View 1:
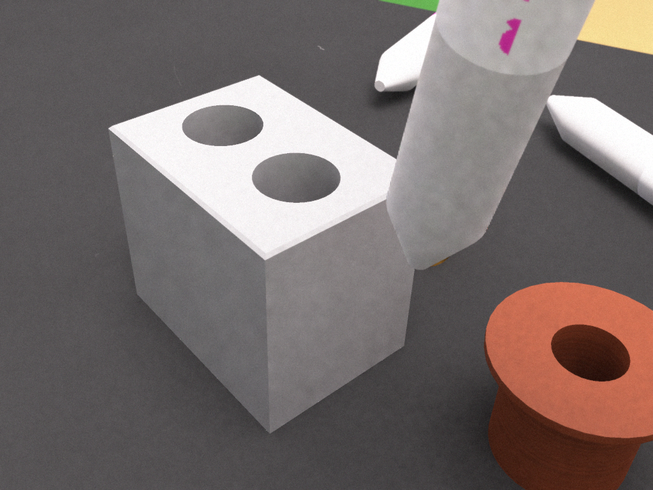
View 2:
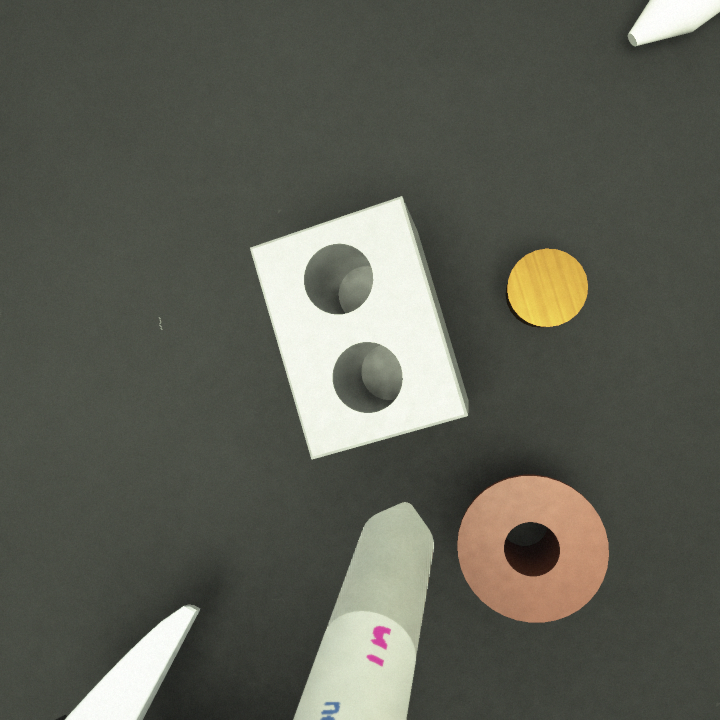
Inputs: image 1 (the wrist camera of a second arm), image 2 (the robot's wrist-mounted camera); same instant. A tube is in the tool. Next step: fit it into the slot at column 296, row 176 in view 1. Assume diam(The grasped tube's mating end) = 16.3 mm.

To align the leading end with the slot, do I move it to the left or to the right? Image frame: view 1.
left
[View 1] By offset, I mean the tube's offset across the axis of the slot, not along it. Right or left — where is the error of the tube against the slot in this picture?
Right
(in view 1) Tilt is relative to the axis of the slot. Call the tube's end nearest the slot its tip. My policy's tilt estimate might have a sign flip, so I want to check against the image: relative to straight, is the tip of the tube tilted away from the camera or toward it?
The tip is tilted away from the camera.
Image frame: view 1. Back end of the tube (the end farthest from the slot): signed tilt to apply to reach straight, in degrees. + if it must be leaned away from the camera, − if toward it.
15°
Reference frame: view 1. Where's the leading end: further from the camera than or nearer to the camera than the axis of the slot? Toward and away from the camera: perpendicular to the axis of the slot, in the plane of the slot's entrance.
nearer
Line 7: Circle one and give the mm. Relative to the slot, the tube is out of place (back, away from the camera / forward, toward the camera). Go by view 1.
Forward, toward the camera, 24 mm
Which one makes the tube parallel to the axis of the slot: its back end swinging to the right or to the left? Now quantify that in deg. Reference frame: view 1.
5° left
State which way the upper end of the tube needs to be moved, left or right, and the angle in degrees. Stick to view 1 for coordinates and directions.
Left, 5 degrees
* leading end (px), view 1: [418, 259]
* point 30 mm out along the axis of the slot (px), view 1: [297, 30]
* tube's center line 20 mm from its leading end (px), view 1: [446, 184]
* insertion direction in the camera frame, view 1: [-0.03, 0.77, 0.63]
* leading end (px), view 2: [405, 509]
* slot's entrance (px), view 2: [367, 377]
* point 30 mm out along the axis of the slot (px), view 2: [344, 383]
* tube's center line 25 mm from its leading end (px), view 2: [389, 570]
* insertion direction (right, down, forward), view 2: [0.16, -0.01, 0.99]
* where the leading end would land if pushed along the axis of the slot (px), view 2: [405, 509]
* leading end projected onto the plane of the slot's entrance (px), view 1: [418, 263]
